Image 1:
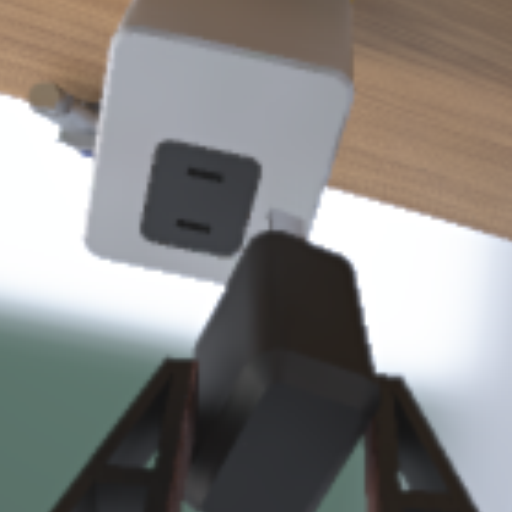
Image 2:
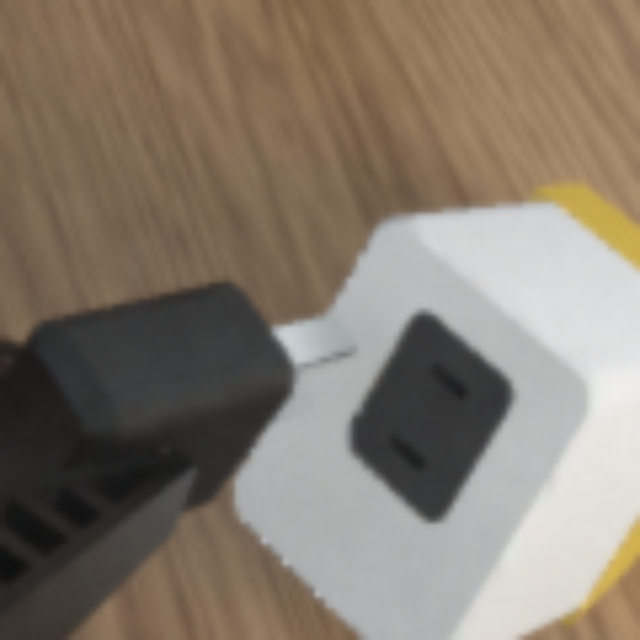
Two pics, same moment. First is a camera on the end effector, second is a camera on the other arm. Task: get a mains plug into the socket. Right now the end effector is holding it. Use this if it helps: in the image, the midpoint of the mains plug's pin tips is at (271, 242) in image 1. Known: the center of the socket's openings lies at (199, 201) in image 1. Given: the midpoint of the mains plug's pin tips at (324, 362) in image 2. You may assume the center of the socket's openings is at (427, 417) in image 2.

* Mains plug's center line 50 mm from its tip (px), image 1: (279, 459)
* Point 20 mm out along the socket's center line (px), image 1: (183, 273)
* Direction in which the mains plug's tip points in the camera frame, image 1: [-0.01, -0.35, 0.94]
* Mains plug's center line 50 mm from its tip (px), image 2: (21, 449)
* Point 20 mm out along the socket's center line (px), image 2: (340, 440)
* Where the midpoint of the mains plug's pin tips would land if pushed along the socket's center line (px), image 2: (357, 355)
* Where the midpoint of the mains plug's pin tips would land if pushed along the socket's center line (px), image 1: (273, 216)

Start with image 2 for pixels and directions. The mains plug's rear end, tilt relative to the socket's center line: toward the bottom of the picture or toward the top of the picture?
Down

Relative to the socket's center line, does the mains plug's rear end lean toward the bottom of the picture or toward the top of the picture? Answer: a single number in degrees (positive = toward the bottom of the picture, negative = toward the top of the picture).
+2.8

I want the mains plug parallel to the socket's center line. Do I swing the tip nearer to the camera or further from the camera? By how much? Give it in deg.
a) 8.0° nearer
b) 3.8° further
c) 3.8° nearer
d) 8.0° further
d

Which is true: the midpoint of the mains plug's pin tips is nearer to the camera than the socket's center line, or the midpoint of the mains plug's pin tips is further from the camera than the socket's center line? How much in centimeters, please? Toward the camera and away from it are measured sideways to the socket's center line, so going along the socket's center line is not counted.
Further, 1.0 cm

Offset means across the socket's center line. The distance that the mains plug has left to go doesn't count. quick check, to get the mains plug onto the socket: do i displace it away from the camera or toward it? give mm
toward the camera, 10 mm

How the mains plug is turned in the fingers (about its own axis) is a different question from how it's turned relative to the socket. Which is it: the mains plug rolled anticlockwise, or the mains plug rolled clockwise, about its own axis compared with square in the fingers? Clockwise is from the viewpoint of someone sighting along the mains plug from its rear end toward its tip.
Clockwise

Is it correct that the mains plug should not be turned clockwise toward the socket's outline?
Yes

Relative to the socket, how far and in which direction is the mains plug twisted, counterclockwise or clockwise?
It's twisted 11.5° clockwise.

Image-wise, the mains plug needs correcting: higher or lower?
Lower
